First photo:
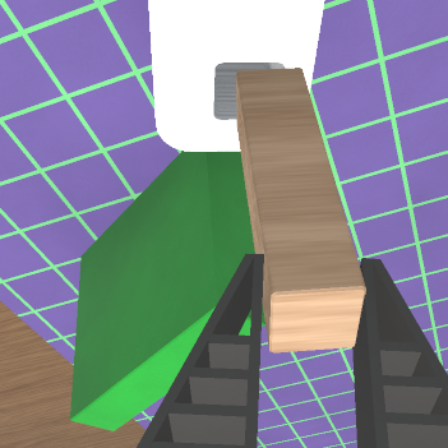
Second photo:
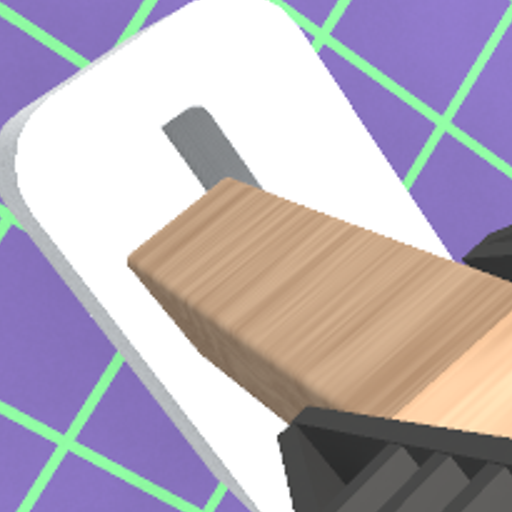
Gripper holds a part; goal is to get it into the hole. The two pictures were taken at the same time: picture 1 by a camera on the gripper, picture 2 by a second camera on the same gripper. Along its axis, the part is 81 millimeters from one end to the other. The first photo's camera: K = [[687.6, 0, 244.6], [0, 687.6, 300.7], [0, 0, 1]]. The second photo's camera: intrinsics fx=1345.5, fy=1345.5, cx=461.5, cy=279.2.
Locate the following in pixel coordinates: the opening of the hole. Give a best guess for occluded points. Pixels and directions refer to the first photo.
(248, 94)

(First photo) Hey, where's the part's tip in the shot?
(268, 98)

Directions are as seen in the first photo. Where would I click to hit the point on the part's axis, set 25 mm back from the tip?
(280, 152)

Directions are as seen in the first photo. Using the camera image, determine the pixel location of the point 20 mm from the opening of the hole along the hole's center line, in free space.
(255, 142)

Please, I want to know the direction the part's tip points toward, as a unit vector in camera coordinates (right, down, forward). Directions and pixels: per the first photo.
[-0.09, -0.73, 0.68]

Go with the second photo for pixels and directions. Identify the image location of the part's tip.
(215, 267)

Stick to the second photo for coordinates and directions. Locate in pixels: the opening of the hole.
(186, 198)

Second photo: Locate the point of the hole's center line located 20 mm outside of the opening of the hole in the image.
(218, 202)

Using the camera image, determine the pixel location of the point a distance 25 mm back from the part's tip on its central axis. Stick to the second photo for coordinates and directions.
(280, 304)

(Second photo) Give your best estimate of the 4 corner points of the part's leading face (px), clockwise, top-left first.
(126, 259), (227, 178), (299, 274), (204, 354)

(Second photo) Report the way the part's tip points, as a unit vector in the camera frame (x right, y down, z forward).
[-0.45, -0.18, 0.87]

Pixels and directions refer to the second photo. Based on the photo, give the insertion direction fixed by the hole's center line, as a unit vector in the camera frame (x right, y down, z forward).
[-0.39, -0.08, 0.92]

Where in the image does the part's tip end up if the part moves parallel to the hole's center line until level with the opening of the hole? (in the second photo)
(197, 261)

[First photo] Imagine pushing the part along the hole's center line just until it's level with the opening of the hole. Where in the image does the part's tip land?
(264, 71)

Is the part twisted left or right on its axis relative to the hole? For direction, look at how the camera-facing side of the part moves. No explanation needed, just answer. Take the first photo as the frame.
left

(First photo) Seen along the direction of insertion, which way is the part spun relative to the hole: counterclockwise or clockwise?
It's spun counterclockwise.

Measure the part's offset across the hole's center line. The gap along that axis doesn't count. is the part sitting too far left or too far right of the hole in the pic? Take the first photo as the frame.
too far right

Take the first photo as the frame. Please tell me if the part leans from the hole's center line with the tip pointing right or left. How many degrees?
1° left

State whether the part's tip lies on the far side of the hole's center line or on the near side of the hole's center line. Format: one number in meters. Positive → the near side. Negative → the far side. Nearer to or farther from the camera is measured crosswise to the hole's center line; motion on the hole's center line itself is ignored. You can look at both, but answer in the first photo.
+0.0070

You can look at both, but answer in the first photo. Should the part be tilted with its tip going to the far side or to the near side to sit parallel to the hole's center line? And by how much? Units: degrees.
7° to the near side

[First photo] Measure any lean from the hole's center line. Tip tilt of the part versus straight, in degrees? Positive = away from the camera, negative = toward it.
+7°

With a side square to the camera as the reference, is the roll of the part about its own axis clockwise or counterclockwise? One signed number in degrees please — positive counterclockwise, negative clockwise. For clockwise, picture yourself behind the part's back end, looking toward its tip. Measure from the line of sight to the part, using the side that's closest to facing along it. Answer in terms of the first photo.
-12

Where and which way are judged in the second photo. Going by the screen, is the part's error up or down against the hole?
The error is down on the screen.

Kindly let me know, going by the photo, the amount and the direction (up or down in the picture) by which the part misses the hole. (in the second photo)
Down, 8.7 mm
